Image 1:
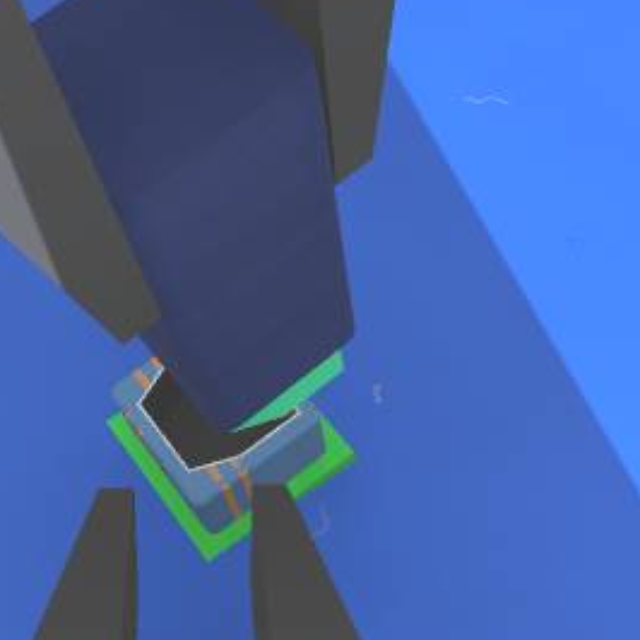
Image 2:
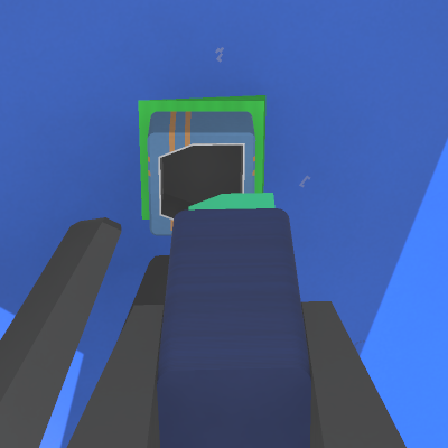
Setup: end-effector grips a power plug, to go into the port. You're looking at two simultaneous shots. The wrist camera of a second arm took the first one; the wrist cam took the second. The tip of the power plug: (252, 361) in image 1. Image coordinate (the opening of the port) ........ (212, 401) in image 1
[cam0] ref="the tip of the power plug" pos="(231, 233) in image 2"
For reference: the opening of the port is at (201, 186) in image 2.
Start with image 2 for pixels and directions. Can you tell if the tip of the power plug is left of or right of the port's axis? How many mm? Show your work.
Tip at (231, 233), port at (201, 186)
Gap along the axis ≈ 10.5 mm
Pushed straight in, it lands at (229, 206)
Its miss has a component of 27.4 px right
Scale that way ≈ 5.74 px/mm
Offset = 27.4 / 5.74 = 4.8 mm
Final answer: Right, 4.8 mm
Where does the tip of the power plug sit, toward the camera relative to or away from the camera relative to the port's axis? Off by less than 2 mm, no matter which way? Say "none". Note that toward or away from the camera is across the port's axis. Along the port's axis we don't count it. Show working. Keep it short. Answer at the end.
Image 2: tip at (231, 233), port at (201, 186)
Image 1: tip at (252, 361), port at (212, 401)
Let g be the gap along the axis, d the offset away from image 2's camera, and s the offset to the right in image 2
s ≈ 4.8 mm
In image 2 it looks 7.8 mm out along the axis: 0.41 g + 0.91 d - 0.03 s = 7.8
In image 1 it looks 2.3 mm out along the axis: 0.44 g - 0.86 d + 0.26 s = 2.3
Solving: g = 10.3 mm, d = 4.1 mm
Final answer: Away
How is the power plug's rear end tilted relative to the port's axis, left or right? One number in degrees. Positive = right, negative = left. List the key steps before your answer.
Tip at (231, 233)
50 mm back along its center line: (235, 430)
If it were straight, that would be at (244, 427)
The difference has a component of 9.2 px left
At about 8.51 px/mm, that's 9.2 / 8.51 = 1.1 mm
Its rear end leans asin(1.1 / 50) = 1° that way, so its tip points right
Final answer: -1
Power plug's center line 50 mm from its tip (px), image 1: (149, 64)
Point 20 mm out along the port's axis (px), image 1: (180, 322)
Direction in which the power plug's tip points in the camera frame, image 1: [0.18, 0.44, 0.88]
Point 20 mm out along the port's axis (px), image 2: (201, 239)
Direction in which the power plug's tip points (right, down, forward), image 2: [-0.03, -0.41, 0.91]
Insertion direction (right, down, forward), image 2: [-0.05, -0.40, 0.92]
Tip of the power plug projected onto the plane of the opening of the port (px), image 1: (264, 400)
